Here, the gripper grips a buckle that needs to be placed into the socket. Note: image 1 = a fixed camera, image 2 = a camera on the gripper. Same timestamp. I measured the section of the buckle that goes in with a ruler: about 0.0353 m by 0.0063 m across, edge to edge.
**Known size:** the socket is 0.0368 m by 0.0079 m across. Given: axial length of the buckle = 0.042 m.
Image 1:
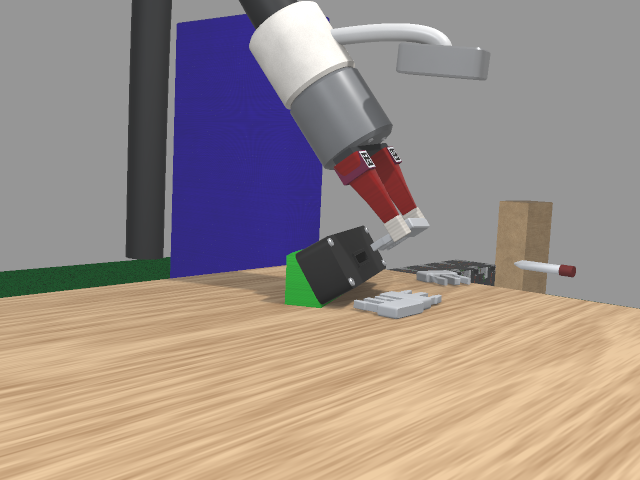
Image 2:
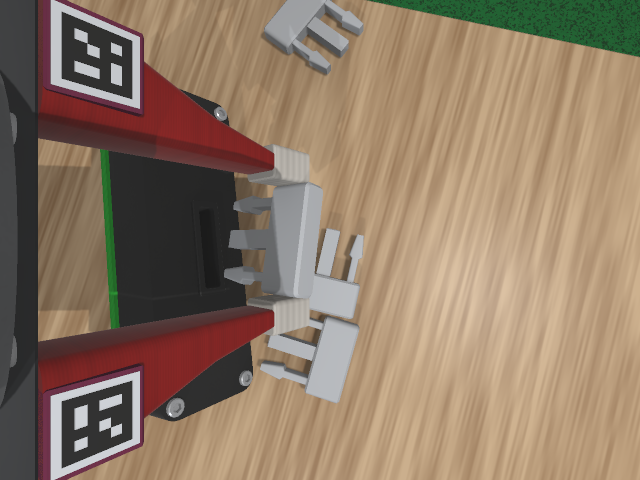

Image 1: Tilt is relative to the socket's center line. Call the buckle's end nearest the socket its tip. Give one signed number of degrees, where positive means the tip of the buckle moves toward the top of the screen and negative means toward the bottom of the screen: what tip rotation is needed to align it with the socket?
4
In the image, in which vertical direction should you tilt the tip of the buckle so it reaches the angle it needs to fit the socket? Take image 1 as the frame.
Up
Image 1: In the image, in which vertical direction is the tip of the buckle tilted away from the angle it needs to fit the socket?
Down
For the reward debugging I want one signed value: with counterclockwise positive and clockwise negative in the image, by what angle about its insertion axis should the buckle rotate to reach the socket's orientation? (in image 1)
9°
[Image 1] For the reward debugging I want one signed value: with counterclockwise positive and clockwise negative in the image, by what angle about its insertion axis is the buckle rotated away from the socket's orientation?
-9°
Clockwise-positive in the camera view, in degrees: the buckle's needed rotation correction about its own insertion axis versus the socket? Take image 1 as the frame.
-9°
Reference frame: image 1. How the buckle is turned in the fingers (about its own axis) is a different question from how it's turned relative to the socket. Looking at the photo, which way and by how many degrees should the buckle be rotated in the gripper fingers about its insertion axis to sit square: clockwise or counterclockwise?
counterclockwise, 9°
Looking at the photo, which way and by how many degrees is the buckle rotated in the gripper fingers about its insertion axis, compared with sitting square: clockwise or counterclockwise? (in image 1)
clockwise, 9°
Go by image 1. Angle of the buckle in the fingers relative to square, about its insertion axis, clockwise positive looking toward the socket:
+9°
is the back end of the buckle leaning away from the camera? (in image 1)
no
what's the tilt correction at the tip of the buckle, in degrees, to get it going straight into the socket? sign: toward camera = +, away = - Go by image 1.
+9°
